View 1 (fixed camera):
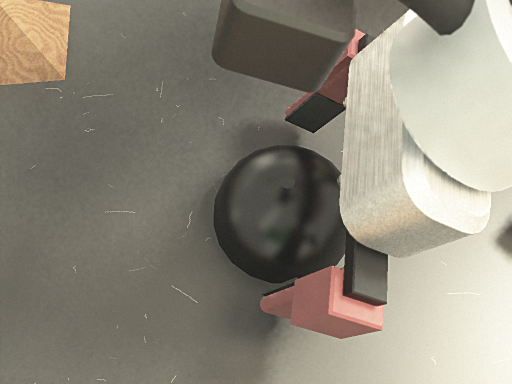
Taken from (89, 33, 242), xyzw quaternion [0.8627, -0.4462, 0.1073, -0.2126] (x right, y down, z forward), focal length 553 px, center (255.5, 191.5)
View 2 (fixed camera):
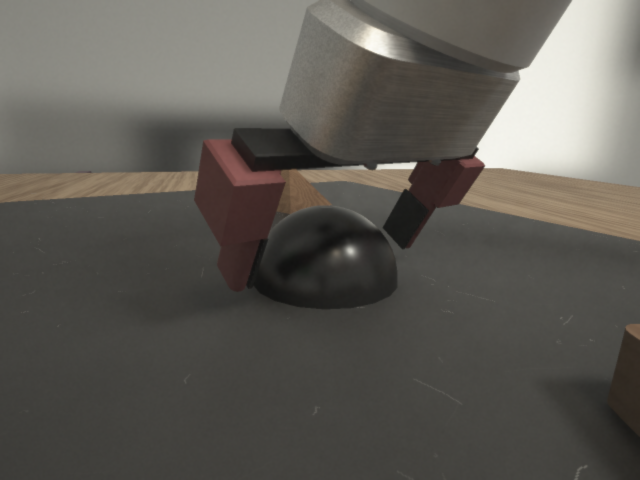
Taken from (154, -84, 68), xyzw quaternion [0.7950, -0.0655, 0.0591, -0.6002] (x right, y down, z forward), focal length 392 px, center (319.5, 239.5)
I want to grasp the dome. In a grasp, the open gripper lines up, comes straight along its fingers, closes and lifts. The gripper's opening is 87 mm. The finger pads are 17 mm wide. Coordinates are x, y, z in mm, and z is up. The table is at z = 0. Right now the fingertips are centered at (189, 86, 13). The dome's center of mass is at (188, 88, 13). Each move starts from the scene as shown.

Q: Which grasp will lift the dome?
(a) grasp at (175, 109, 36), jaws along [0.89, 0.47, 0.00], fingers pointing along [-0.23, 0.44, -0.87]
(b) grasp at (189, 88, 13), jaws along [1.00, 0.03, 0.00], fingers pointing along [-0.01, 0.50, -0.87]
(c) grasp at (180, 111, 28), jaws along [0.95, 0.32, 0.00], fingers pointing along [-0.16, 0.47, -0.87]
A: (b)
